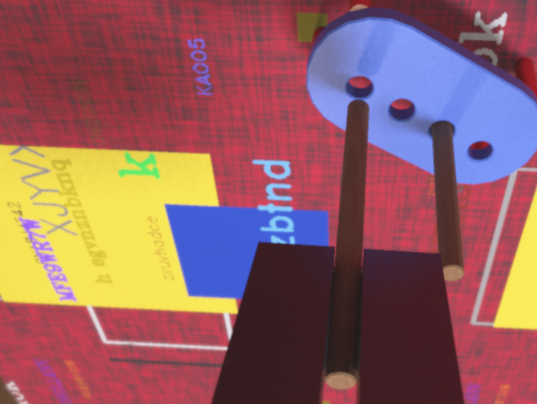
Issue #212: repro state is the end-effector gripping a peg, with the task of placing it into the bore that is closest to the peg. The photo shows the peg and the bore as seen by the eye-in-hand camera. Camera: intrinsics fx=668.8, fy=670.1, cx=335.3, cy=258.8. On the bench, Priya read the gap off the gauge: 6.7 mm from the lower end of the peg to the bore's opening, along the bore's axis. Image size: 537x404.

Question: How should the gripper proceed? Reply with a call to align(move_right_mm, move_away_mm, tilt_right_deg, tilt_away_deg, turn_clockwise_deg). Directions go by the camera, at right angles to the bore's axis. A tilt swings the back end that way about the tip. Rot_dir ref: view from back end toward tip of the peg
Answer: align(0.0, -0.3, 0, 0, 0)
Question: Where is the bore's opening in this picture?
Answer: (359, 88)
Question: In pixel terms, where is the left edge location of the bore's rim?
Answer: (346, 87)
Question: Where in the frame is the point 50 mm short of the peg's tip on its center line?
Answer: (346, 290)
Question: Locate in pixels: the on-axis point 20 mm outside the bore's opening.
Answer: (356, 146)
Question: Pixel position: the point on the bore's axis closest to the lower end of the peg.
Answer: (358, 106)
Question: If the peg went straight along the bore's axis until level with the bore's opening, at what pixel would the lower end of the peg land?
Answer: (359, 89)
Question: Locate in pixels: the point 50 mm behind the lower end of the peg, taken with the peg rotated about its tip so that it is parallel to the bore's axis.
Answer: (346, 290)
